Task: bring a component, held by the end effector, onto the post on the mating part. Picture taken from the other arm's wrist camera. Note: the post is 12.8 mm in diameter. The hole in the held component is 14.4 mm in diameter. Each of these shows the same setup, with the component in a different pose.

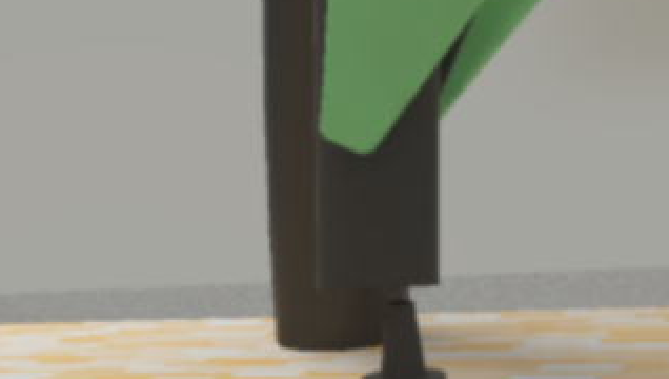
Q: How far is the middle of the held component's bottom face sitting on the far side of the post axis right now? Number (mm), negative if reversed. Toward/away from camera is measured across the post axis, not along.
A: 0.8
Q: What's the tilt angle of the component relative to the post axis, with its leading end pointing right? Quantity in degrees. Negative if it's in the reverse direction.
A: -2
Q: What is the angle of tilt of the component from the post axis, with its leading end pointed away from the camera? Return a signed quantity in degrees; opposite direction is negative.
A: -10

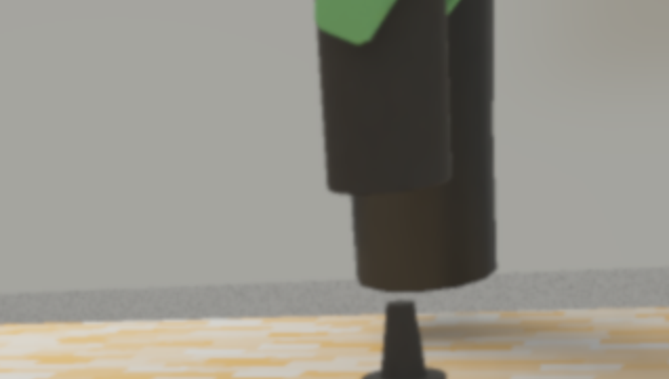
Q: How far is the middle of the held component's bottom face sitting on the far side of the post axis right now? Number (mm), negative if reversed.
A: 3.2
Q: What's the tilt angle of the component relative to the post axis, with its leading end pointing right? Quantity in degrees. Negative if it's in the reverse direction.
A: 0
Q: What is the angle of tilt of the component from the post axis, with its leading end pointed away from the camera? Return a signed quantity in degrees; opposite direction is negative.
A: 5

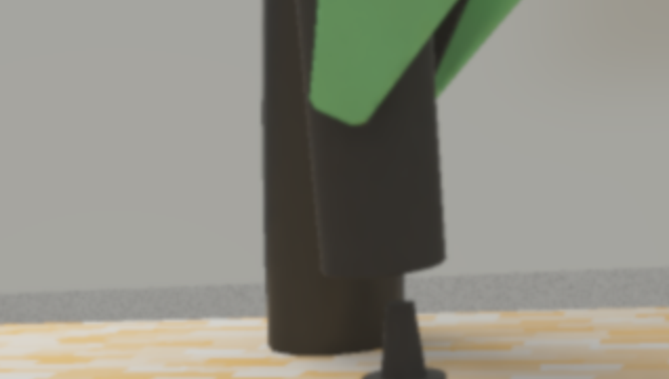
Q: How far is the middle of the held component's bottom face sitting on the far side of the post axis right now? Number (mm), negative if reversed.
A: -1.2
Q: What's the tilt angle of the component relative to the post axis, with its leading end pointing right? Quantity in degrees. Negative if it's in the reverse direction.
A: 2
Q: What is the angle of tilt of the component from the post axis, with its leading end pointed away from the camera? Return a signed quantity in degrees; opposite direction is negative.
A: 2

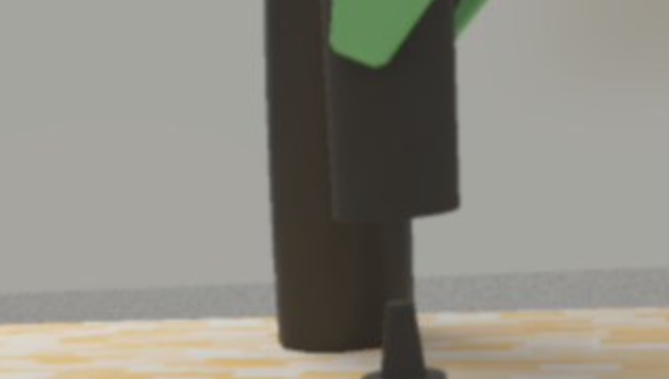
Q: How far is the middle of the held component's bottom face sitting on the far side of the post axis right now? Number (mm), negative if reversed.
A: 0.0
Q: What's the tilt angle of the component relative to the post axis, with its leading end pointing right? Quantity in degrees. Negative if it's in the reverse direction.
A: 0
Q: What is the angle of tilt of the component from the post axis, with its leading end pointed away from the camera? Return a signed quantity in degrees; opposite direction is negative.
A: 0

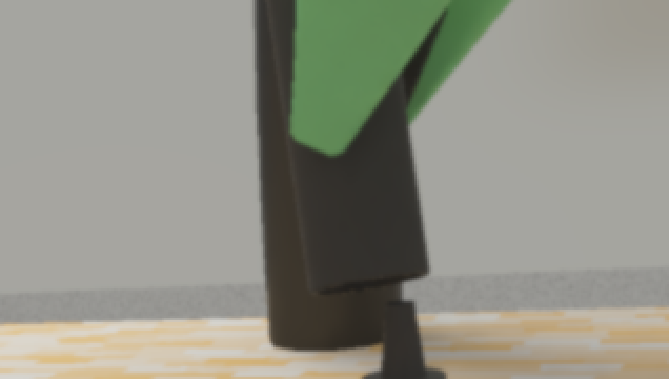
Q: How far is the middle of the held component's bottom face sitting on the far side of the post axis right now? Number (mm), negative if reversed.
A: 1.1
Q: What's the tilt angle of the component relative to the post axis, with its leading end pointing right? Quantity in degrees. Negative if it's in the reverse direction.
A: 5
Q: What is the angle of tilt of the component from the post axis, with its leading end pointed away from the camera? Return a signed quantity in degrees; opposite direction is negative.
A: -14
